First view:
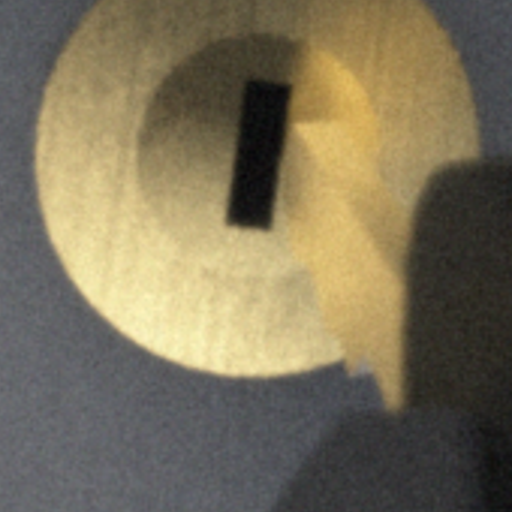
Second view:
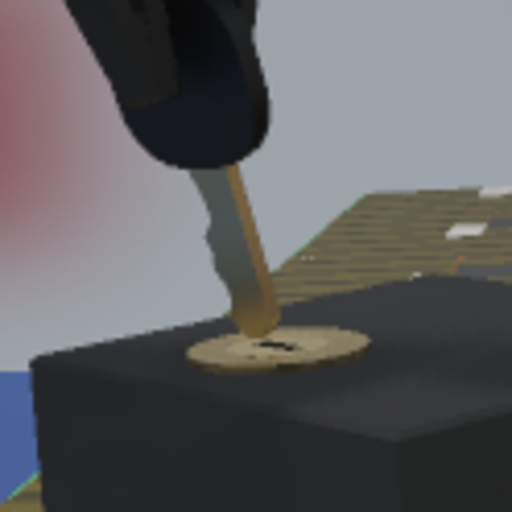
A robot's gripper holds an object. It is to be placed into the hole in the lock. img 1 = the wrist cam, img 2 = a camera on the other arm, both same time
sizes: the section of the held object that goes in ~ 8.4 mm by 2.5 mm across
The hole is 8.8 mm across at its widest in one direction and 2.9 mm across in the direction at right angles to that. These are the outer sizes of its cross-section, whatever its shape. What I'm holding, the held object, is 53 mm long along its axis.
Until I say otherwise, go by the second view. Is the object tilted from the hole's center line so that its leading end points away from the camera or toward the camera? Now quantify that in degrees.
Away, 8.6 degrees
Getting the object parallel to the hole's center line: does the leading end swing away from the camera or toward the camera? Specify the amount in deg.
Toward, 8.6 degrees
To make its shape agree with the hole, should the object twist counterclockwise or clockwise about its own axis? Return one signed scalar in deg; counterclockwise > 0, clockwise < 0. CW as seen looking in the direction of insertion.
-8.5
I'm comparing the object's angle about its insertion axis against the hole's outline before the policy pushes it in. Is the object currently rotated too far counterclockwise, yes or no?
Yes.
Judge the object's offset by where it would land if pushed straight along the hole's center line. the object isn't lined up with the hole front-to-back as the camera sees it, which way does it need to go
back, away from the camera
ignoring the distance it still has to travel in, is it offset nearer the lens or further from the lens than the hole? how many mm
nearer the lens, 1 mm
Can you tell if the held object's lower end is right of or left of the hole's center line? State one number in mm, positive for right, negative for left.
-2
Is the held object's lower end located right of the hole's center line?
No
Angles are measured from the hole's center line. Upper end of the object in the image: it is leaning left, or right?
left
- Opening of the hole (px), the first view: (258, 155)
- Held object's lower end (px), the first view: (303, 177)
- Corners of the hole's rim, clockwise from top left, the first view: (245, 77), (293, 84), (271, 232), (223, 225)
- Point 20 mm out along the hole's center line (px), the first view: (239, 290)
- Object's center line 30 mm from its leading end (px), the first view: (468, 439)
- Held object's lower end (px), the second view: (260, 335)
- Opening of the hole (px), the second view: (277, 346)
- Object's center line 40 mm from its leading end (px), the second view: (182, 70)
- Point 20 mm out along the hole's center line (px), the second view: (267, 207)
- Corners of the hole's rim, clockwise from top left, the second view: (251, 344), (266, 341), (305, 347), (289, 351)
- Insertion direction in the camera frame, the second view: [0.08, 0.99, 0.12]
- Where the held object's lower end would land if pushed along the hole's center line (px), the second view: (261, 349)
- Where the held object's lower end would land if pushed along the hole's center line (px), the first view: (304, 166)
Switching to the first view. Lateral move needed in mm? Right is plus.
-3 mm
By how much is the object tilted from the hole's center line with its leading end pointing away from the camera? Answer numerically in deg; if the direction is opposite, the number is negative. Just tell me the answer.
-0.8
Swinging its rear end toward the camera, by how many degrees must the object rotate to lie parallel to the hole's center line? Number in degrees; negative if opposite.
0.8
